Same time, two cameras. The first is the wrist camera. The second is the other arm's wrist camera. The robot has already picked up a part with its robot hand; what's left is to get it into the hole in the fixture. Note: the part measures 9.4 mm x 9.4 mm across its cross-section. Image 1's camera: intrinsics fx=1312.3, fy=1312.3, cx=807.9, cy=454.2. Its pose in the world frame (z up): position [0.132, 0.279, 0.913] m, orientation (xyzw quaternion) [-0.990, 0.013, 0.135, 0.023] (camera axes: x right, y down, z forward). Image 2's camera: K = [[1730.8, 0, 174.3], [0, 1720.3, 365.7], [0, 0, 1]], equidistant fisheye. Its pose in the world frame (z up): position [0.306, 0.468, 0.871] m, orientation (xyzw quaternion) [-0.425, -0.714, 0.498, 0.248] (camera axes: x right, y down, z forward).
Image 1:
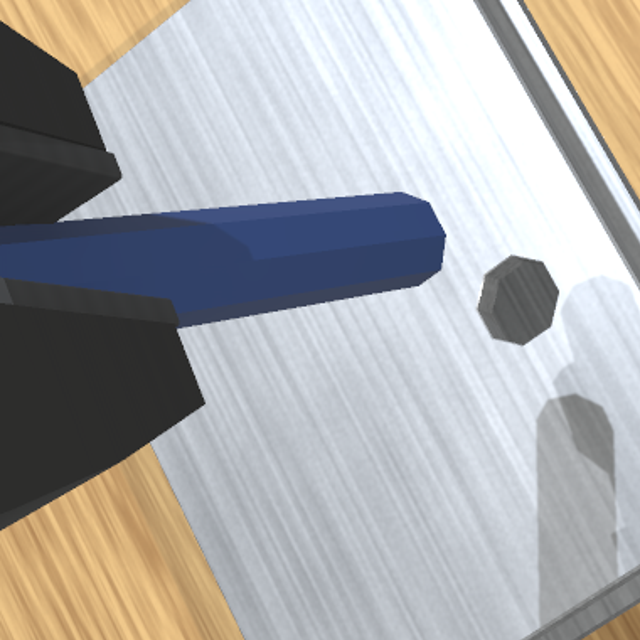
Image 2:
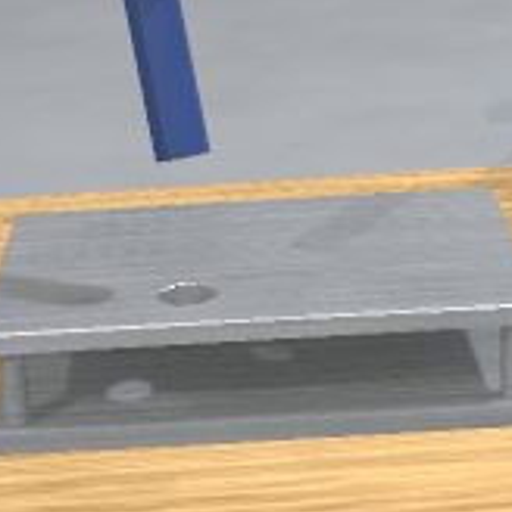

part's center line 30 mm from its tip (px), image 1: (171, 270)
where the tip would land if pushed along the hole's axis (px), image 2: (193, 298)
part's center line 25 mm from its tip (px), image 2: (156, 21)
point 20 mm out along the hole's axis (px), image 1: (432, 272)
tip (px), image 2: (183, 157)
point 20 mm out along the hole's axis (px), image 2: (179, 191)
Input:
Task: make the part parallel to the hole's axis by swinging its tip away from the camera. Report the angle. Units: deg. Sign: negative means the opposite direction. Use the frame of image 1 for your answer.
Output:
6
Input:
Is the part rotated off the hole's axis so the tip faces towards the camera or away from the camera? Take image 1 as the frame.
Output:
towards
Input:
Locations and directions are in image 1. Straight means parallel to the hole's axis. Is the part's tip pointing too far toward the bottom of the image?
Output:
No
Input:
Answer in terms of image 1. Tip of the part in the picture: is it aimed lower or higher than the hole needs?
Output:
higher
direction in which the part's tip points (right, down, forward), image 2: [0.19, 0.98, 0.07]
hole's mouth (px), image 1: (517, 300)
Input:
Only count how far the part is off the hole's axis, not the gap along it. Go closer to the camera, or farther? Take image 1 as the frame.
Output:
Farther.
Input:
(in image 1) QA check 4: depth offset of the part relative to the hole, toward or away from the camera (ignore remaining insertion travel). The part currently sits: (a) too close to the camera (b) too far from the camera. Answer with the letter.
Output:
a
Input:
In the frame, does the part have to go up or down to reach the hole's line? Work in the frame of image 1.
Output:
It has to go down in the frame.
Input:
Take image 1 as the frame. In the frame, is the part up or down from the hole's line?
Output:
It's up from the line in the frame.
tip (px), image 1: (410, 239)
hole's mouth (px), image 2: (187, 294)
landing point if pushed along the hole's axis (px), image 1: (528, 281)
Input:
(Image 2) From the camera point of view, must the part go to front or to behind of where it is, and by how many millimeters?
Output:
To behind, 3 mm
